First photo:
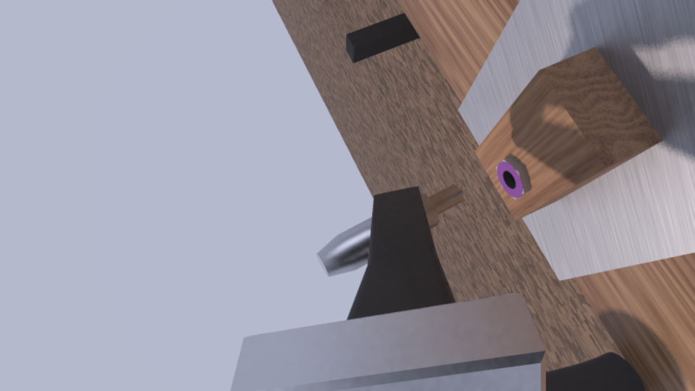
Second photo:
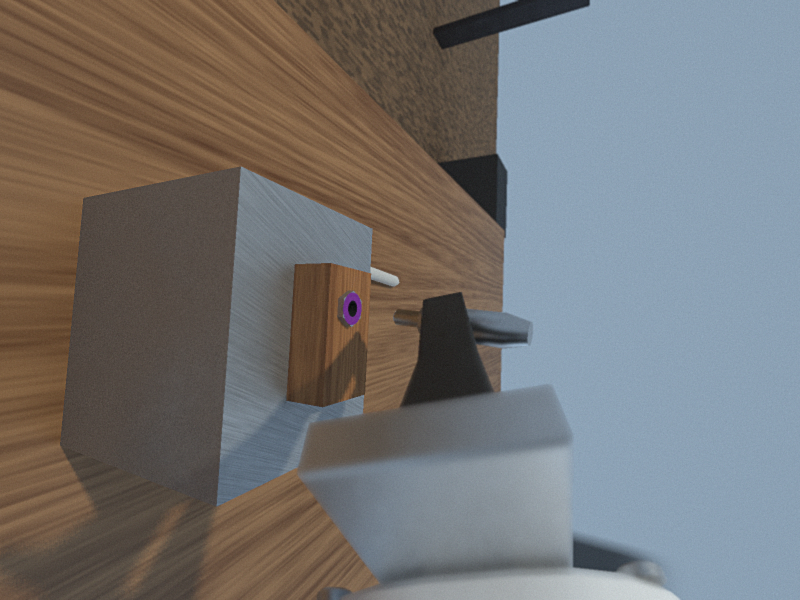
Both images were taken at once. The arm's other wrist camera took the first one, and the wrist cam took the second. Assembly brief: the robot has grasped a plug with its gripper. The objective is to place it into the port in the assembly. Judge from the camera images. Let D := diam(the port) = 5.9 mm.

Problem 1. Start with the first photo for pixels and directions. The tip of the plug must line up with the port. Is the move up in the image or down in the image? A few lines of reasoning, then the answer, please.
Tip at [459, 191], port at [509, 179]
Gap along the axis ≈ 16.1 mm
Pushed straight in, it lands at [507, 170]
Its miss has a component of 9.5 px up in the image
Scale that way ≈ 3.47 px/mm
Offset = 9.5 / 3.47 = 2.7 mm
Answer: Down
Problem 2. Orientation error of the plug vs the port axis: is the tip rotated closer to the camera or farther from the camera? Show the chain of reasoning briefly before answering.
If it were straight, the plug would be seen about 68° from end-on
It's seen about 63° from end-on
Its tail end leans 68 - 63 = 5° closer to the camera, so its tip points farther from the camera
Answer: Farther
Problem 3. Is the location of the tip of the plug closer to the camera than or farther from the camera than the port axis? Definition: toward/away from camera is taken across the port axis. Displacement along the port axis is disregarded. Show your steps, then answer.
The first photo: tip at [459, 191], port at [509, 179]
The second photo: tip at [396, 316], port at [352, 308]
Let g be the gap along the axis, d the offset away from the first photo's camera, and s the offset downward in the first photo
s ≈ -2.8 mm
In the first photo it looks 13.3 mm out along the axis: 0.88 g + 0.48 d + 0.01 s = 13.3
In the second photo it looks 2.2 mm across the axis (down is positive): -0.98 d - 0.18 s = 2.2
Solving: g = 16.1 mm, d = -1.7 mm
Answer: Closer
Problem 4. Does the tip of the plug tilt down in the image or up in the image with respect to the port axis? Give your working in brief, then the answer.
Tip at [459, 191]
30 mm back along its center line: [368, 240]
If it were straight, that would be at [364, 234]
The difference has a component of 6.9 px down in the image
At about 3.73 px/mm, that's 6.9 / 3.73 = 1.8 mm
Its tail end leans asin(1.8 / 30) = 3° that way, so its tip points up in the image
Answer: Up
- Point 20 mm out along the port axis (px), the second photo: [403, 310]
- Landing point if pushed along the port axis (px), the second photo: [356, 314]
